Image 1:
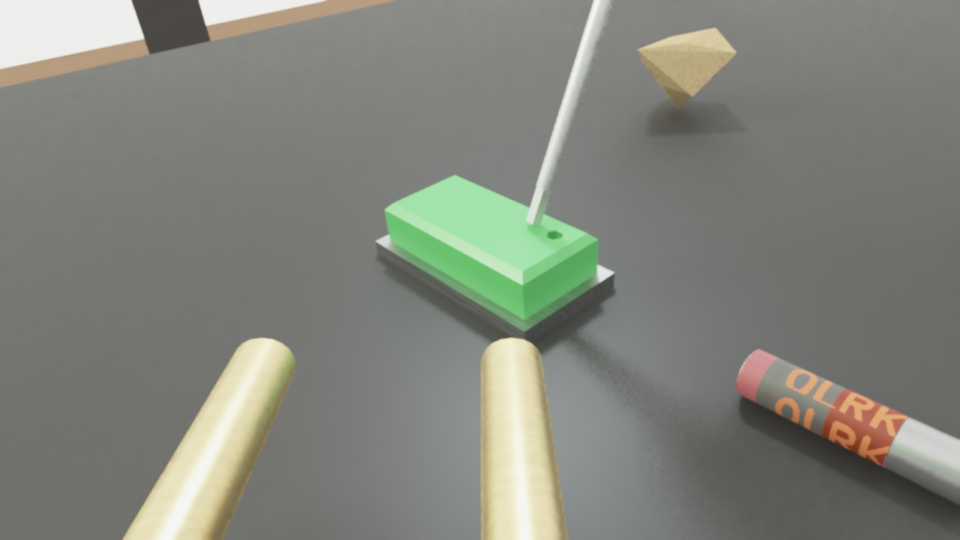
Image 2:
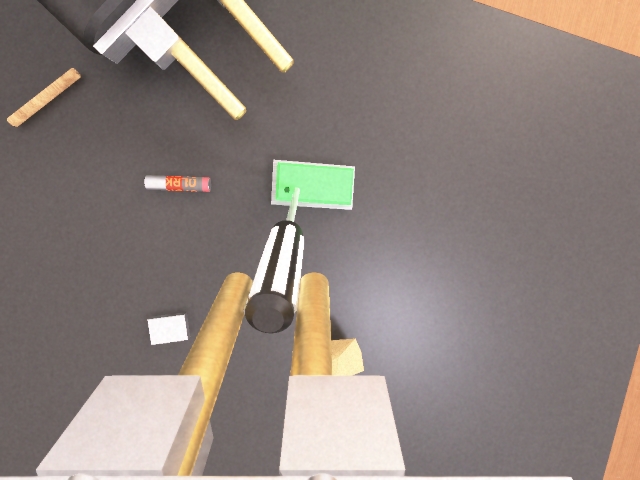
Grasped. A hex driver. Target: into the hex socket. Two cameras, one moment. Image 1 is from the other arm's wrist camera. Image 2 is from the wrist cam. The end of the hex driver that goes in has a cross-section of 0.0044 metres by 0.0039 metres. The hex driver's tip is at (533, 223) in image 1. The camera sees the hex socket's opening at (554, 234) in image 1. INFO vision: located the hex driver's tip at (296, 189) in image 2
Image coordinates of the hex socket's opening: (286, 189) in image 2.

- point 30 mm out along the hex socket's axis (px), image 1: (552, 124)
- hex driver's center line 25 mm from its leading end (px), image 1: (562, 131)
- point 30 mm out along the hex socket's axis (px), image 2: (288, 186)
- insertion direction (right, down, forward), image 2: [-0.13, -0.08, 0.99]
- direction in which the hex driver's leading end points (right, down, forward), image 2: [0.00, -0.42, 0.91]
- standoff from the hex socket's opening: 0.9 mm
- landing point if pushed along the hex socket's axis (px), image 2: (296, 189)
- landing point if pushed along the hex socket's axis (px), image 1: (533, 225)

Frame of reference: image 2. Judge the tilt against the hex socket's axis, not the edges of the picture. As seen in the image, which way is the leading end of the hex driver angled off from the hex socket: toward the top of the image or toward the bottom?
top

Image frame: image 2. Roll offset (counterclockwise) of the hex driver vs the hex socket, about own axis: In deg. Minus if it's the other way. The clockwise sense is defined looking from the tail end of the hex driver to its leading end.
5

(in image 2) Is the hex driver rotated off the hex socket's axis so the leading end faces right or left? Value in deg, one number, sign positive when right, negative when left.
7

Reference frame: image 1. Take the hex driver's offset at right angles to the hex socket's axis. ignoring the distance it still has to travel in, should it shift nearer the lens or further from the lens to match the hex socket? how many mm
nearer the lens, 4.8 mm
